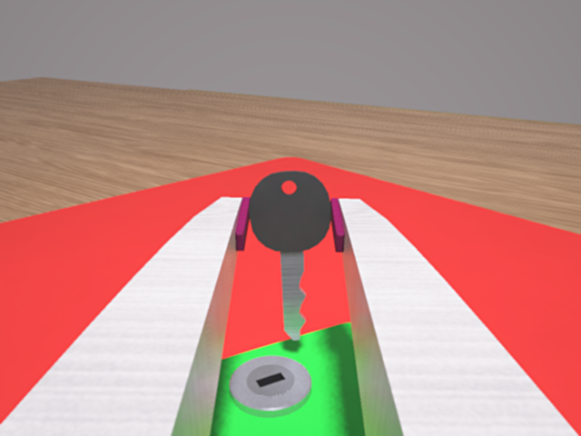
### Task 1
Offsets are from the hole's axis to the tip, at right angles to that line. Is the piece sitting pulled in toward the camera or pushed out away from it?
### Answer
Pushed out away from the camera, 14 mm.

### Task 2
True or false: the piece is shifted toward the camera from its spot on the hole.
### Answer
False

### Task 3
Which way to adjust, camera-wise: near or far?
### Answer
Near.

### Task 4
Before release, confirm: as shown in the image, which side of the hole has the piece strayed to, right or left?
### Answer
Right

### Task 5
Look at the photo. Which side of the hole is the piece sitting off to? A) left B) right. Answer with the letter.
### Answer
B

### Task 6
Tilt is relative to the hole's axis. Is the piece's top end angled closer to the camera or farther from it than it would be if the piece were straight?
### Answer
It's angled farther from the camera.

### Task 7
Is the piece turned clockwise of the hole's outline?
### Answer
Yes.

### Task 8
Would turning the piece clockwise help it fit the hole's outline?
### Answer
No.

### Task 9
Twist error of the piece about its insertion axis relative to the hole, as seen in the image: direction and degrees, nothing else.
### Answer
clockwise 27°

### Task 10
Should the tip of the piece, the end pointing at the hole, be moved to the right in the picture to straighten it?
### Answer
No

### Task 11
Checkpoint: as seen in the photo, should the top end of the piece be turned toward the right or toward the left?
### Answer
right

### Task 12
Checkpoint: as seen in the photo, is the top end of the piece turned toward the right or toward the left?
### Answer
left
